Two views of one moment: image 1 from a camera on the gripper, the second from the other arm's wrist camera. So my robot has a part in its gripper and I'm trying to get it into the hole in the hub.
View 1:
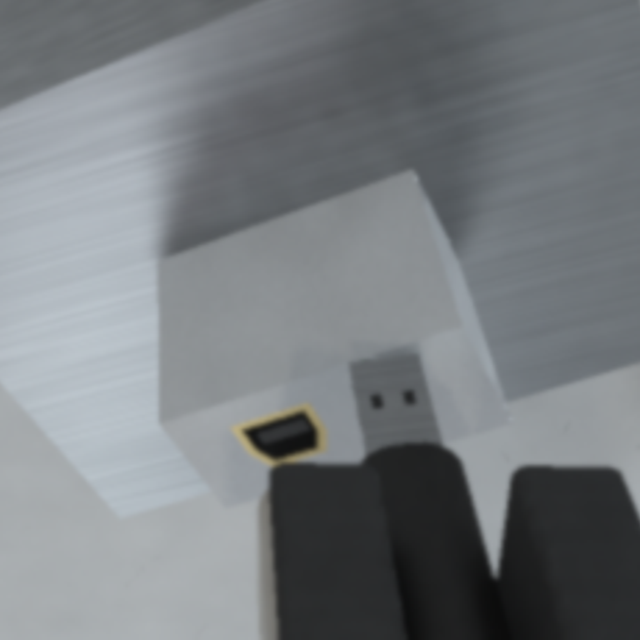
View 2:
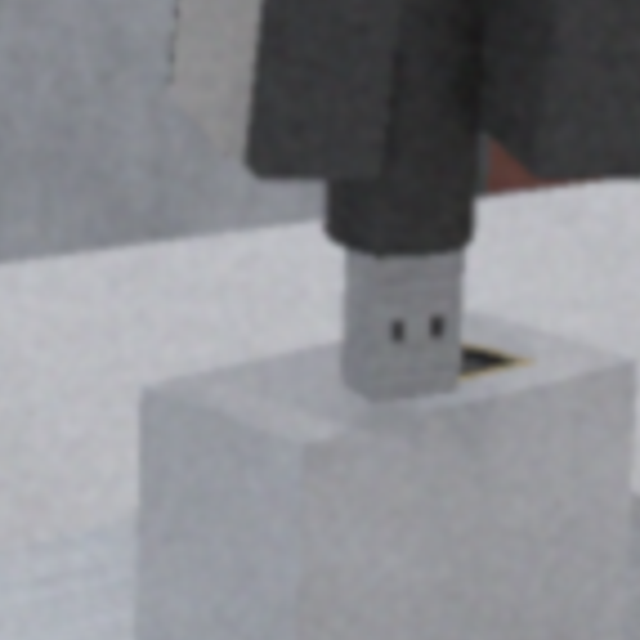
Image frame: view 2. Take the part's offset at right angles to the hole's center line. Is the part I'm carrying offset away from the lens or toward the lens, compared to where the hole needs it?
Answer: It's offset toward the lens.

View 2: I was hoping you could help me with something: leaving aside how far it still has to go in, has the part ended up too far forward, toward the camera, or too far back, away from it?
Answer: forward

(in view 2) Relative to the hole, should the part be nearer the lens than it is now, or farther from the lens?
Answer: Farther

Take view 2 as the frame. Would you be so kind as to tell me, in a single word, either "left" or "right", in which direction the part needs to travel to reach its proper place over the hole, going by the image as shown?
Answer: right

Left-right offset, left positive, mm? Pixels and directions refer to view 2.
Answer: 5 mm

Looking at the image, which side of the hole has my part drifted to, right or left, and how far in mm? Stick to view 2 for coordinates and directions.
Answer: Left, 5 mm
